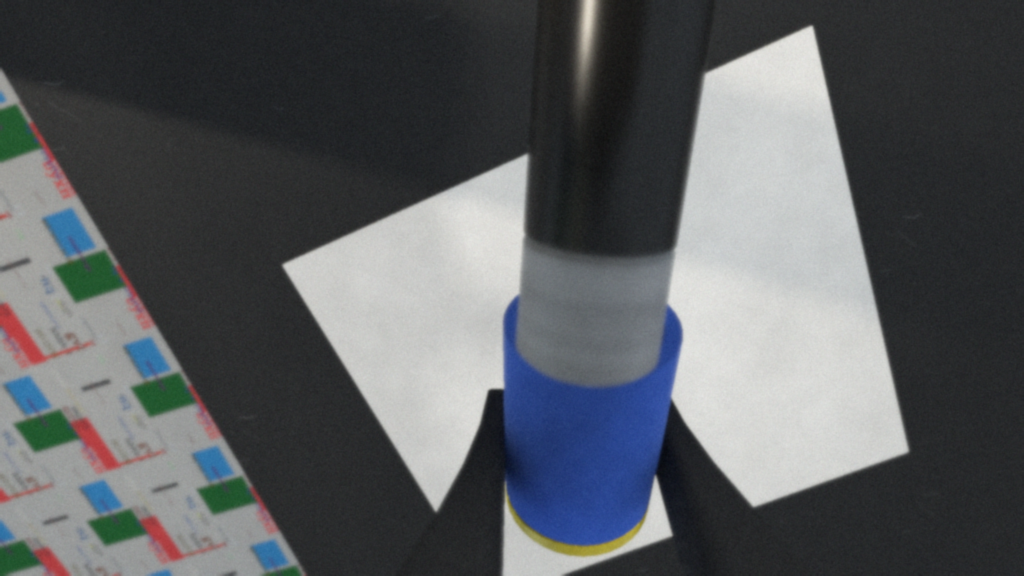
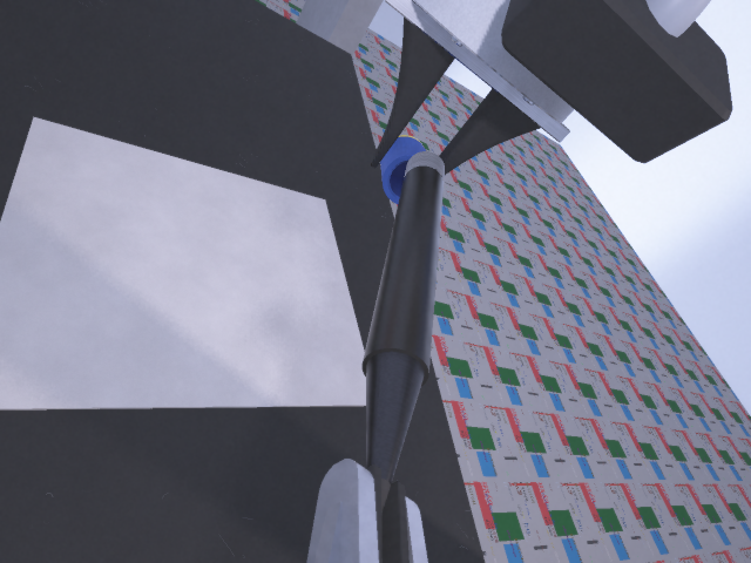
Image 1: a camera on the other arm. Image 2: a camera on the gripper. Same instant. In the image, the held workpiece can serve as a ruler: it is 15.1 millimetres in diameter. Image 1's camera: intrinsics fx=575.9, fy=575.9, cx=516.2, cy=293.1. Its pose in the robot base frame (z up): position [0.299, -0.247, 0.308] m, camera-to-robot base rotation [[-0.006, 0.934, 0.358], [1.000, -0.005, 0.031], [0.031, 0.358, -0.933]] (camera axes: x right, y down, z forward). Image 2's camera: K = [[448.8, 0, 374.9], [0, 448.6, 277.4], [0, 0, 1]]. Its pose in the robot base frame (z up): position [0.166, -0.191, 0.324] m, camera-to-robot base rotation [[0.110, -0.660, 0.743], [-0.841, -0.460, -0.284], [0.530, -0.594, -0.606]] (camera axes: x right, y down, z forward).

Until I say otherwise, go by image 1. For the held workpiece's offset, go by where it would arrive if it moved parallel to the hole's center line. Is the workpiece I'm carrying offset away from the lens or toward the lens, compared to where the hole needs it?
It's offset toward the lens.
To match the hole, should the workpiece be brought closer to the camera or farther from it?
Farther
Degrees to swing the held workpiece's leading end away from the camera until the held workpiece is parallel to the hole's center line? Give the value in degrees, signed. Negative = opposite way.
13
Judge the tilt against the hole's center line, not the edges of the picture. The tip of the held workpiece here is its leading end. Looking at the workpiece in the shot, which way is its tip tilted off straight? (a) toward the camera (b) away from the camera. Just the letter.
a
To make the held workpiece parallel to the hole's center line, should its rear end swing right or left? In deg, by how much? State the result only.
1° left
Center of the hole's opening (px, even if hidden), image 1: (591, 322)
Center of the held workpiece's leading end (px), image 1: (585, 355)
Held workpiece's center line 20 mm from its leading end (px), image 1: (606, 168)
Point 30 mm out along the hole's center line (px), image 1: (615, 61)
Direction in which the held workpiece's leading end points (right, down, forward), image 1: [-0.06, 0.93, 0.36]
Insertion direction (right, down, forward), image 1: [0.00, 0.83, 0.56]
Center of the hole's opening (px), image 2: (409, 181)
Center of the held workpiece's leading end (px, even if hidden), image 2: (425, 168)
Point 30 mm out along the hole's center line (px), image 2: (416, 210)
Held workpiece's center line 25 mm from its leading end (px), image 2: (420, 200)
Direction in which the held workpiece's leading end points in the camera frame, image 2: [0.15, -0.63, 0.76]
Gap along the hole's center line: 1.6 mm
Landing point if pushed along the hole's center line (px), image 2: (425, 167)
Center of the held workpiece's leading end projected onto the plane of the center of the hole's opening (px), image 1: (584, 367)
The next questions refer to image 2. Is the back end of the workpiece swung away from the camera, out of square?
Yes
